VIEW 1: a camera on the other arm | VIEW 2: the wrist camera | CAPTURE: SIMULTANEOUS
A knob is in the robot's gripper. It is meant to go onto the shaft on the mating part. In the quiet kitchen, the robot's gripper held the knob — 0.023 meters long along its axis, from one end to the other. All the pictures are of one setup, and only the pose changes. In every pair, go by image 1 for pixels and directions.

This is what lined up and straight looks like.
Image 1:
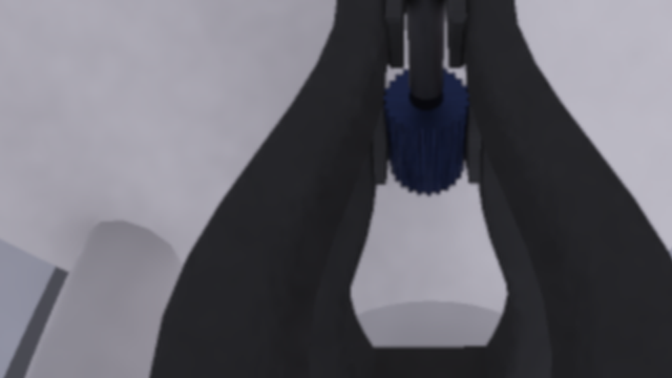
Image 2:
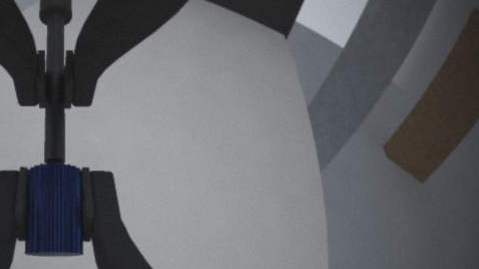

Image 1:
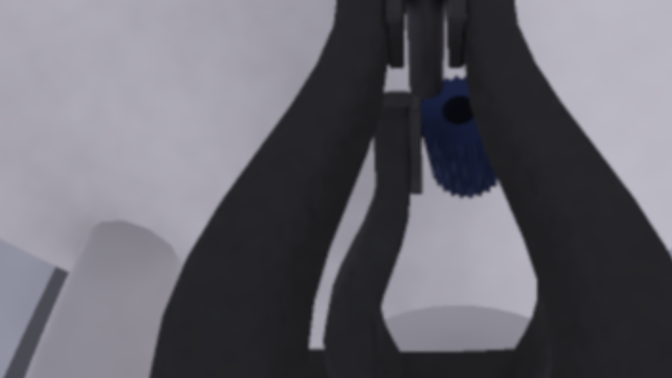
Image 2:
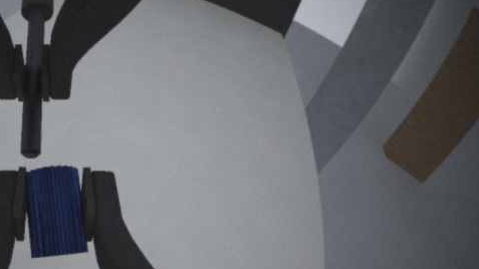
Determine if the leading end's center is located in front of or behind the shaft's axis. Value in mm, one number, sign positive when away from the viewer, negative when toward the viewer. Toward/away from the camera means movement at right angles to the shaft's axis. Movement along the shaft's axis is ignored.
-0.4

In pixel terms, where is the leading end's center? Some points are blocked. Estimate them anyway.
(459, 109)

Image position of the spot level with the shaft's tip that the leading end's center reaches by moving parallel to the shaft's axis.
(460, 91)

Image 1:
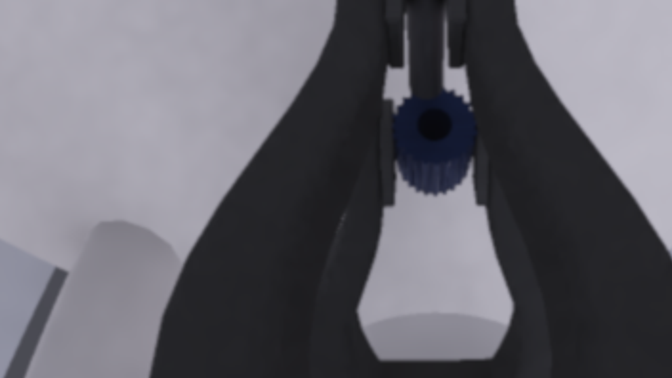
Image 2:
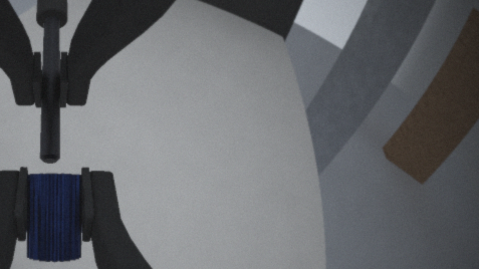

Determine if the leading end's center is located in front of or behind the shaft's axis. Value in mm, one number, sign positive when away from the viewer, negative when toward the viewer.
-3.7

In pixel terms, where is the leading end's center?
(434, 124)

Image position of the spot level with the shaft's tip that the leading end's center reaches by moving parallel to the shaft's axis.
(434, 105)

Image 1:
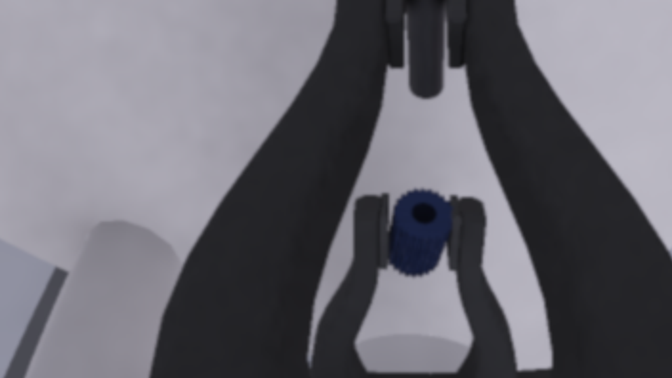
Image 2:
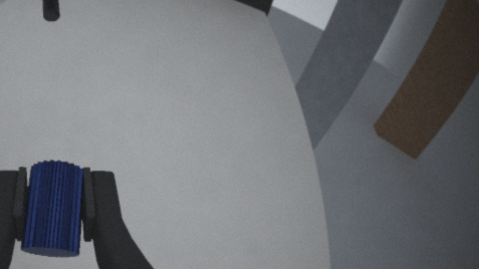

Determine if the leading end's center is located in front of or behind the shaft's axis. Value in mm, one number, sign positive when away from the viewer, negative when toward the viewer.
+4.4

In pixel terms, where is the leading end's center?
(424, 213)

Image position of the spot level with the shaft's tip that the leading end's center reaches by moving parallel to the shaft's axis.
(421, 70)

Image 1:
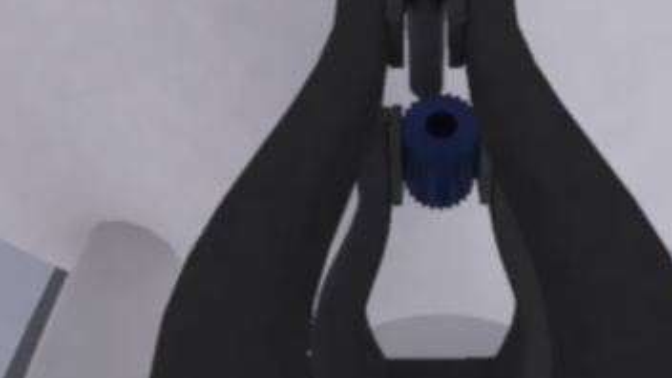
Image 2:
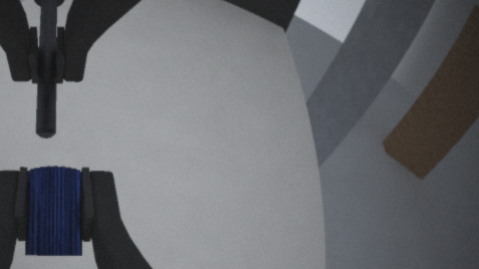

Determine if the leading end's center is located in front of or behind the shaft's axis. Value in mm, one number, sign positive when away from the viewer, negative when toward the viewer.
+0.4

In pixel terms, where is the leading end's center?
(441, 124)

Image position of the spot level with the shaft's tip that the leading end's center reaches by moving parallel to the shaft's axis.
(441, 87)
